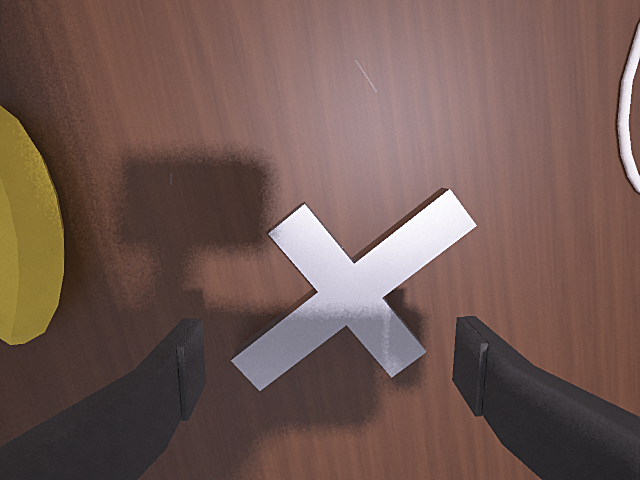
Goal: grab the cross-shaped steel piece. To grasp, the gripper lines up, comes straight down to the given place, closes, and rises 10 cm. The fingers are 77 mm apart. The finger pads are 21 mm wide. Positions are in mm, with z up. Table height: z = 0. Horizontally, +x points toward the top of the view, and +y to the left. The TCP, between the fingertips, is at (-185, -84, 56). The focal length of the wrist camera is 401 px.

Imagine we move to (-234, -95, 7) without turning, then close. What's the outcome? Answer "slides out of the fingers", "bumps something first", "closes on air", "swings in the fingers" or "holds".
bumps something first
